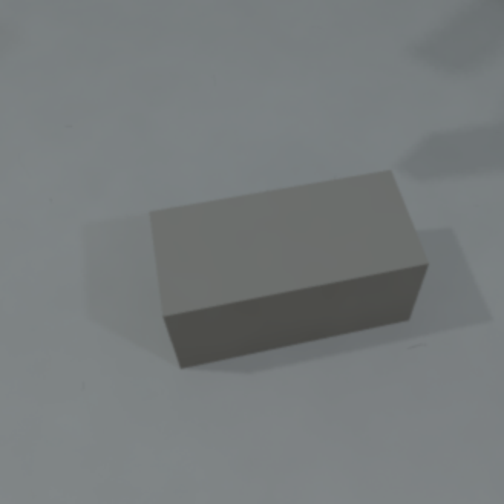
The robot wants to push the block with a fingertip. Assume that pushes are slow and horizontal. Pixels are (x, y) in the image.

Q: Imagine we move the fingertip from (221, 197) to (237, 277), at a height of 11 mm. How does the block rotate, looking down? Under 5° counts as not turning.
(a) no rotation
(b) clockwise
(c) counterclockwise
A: c
